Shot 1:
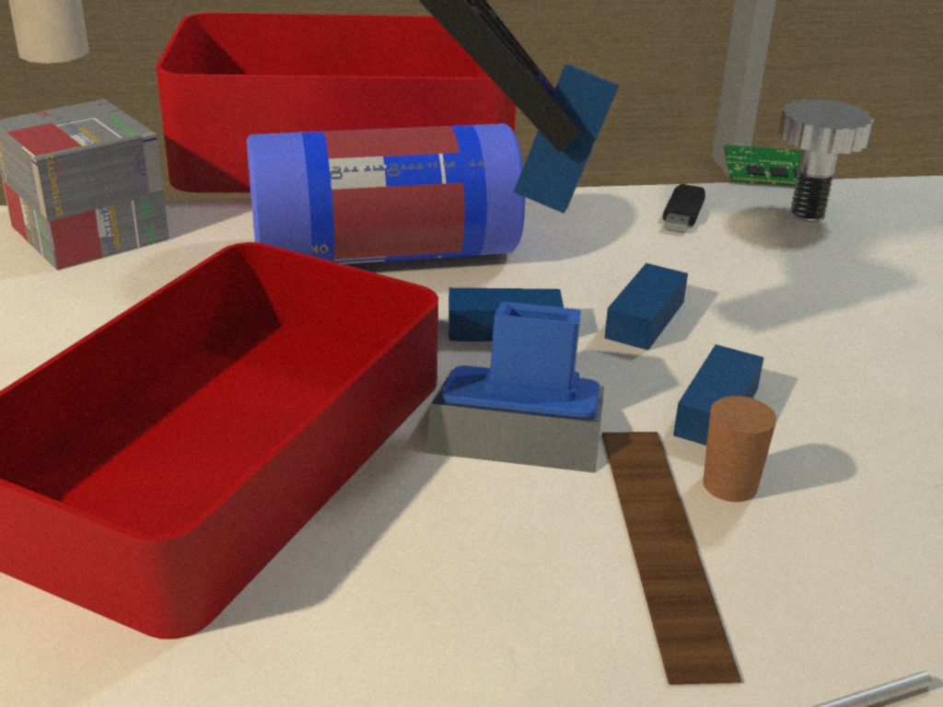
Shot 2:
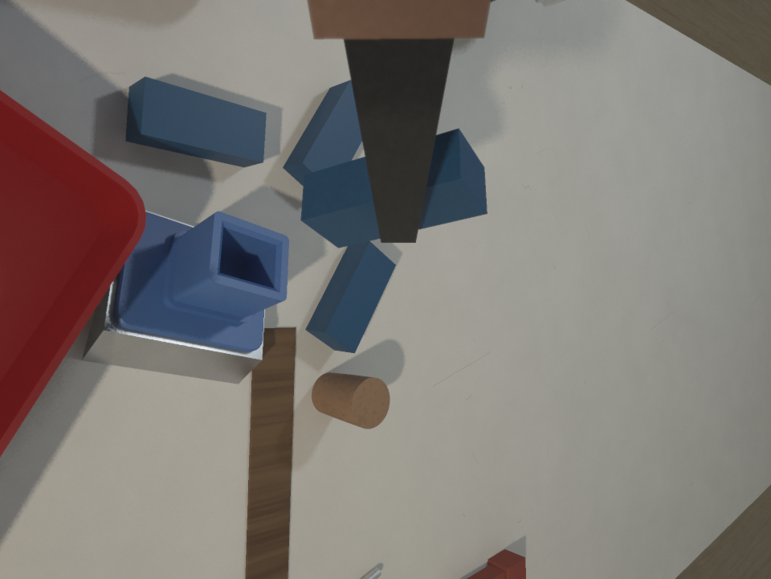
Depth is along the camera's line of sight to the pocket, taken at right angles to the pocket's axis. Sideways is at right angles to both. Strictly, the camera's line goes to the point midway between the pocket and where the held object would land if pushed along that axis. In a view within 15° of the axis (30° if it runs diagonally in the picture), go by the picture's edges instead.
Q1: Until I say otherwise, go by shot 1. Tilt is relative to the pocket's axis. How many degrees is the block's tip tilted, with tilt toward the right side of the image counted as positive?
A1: -17°
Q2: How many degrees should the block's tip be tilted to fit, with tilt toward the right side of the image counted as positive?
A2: 17°
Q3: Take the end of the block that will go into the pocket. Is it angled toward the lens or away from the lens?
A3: Away from the lens
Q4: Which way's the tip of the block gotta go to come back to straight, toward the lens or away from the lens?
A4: Toward
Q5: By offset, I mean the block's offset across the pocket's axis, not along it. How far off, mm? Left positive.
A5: 3.2 mm
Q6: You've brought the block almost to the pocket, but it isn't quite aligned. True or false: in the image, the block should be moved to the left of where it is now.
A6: False
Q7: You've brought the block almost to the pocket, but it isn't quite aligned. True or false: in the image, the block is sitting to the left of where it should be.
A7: True
